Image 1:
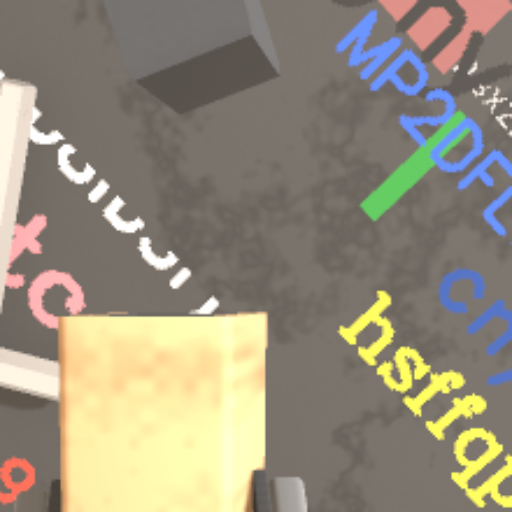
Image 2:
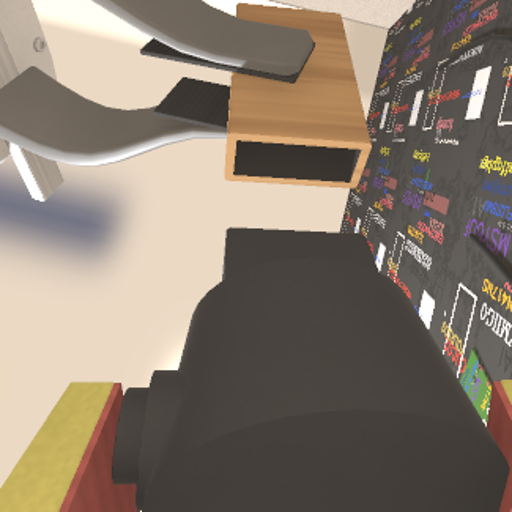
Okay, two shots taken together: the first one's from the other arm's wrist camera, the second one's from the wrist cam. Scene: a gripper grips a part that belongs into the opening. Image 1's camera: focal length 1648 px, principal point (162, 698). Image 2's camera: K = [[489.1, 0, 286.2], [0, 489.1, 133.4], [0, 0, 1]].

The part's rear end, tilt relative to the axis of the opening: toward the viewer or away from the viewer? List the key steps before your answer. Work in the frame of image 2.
If it were straight, the part would be seen about 57° from end-on
It's seen about 39° from end-on
Its rear end leans 57 - 39 = 18° toward the viewer, so its leading end points away from the viewer
Answer: Toward
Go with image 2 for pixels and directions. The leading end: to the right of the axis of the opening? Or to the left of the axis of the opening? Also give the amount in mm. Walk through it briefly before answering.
Leading end at (293, 251), opening at (296, 162)
Gap along the axis ≈ 18.8 mm
Pushed straight in, it lands at (288, 174)
Its miss has a component of 8.3 px to the left
Scale that way ≈ 4.85 px/mm
Offset = 8.3 / 4.85 = 1.7 mm
Answer: Left, 1.7 mm
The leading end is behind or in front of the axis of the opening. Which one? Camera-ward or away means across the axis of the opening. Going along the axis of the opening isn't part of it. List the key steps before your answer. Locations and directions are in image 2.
Image 2: leading end at (293, 251), opening at (296, 162)
Image 1: leading end at (212, 78), opening at (170, 314)
Let g be the gap along the axis, d the offset away from image 2's camera, and s the offset to the right in image 2
s ≈ -1.7 mm
In image 2 it looks 16.0 mm out along the axis: 0.73 g + 0.68 d + 0.01 s = 16.0
In image 1 it looks 3.5 mm across the axis (right is positive): 1.0 d - 0.04 s = 3.5
Solving: g = 18.7 mm, d = 3.4 mm
Answer: Behind
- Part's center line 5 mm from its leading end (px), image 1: (192, 17)
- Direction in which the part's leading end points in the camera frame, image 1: [0.32, 0.93, 0.17]
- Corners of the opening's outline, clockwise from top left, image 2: (236, 140), (361, 149), (350, 182), (233, 175)
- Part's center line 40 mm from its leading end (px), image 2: (330, 490)
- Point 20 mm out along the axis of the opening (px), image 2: (302, 246)
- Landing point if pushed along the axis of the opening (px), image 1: (211, 314)
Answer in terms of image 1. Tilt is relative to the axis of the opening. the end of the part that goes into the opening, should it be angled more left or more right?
left
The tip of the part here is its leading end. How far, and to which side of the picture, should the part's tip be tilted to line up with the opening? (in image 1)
19° to the left
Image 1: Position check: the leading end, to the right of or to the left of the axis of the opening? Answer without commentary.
Right
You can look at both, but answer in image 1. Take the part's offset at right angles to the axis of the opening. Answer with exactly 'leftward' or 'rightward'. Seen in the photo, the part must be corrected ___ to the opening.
leftward
